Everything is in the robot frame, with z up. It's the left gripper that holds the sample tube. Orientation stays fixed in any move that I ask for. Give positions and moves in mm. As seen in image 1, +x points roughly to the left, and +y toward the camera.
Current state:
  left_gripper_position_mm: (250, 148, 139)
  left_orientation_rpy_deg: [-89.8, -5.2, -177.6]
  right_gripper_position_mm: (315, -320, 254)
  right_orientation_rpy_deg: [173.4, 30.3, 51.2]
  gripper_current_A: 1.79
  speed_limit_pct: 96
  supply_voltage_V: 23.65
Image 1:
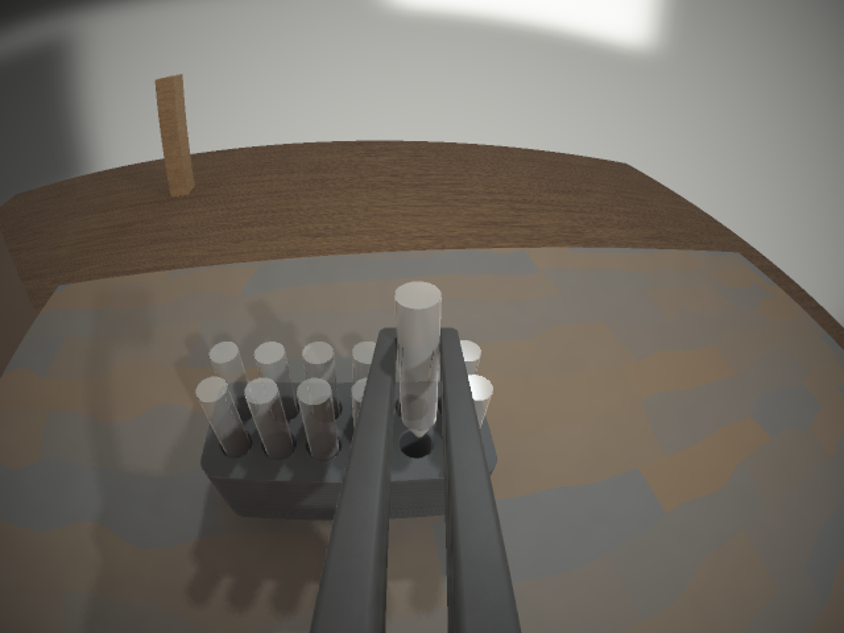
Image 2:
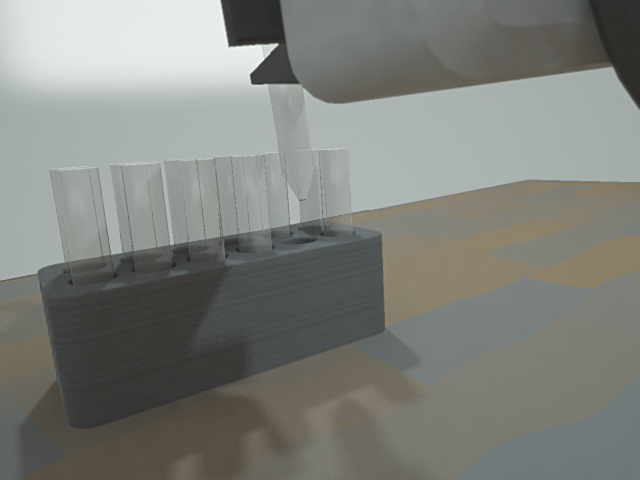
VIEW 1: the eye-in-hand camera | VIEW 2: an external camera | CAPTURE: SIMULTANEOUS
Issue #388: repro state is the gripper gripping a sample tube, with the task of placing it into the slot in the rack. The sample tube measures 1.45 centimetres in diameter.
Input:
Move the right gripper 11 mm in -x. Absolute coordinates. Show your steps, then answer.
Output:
Now at (315, -320, 254)
Move by (-11, 0, 0)
x: 315 - 11 = 304
y: -320 + 0 = -320
z: 254 + 0 = 254
Answer: (304, -320, 254)
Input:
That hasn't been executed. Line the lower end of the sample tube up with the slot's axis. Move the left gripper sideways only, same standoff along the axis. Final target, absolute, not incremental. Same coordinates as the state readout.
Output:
(250, 140, 139)
